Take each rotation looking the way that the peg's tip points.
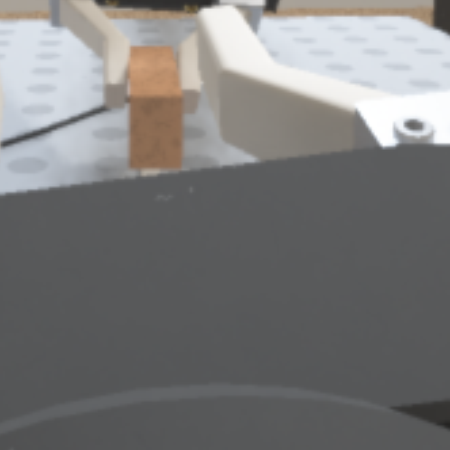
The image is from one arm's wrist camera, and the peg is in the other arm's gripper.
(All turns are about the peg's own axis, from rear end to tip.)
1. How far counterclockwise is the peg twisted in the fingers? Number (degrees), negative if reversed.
-4
